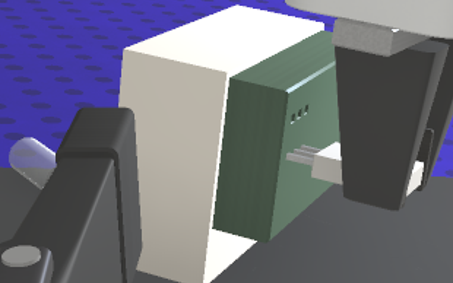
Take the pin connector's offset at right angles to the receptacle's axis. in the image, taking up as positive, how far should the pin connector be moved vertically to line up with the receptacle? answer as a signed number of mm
+10.1 mm
